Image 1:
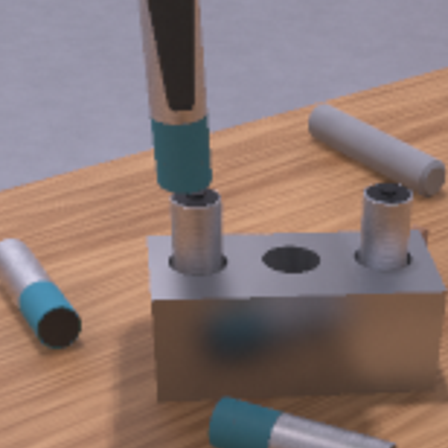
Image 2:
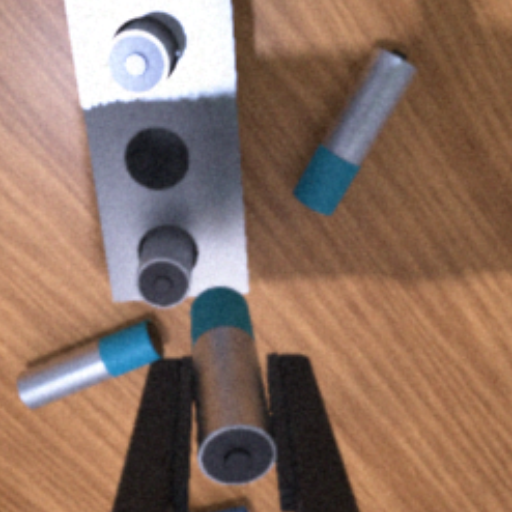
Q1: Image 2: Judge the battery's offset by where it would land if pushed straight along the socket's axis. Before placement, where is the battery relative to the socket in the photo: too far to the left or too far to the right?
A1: It's too far to the right.
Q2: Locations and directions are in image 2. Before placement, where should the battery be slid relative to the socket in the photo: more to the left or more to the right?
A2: It should be slid more to the left.
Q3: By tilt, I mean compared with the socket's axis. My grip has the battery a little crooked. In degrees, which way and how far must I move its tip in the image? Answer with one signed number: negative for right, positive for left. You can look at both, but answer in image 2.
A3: -4°
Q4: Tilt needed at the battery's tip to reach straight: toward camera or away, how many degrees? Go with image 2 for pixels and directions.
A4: Away, 2°
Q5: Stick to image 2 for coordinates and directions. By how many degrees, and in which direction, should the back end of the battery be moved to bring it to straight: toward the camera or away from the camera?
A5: 2°, toward the camera
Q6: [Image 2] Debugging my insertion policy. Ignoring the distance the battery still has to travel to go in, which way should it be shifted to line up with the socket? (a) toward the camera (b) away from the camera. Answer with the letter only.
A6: a
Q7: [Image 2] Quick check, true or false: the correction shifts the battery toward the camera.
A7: True
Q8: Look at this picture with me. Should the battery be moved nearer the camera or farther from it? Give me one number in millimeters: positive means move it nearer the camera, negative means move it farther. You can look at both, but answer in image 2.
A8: +27 mm
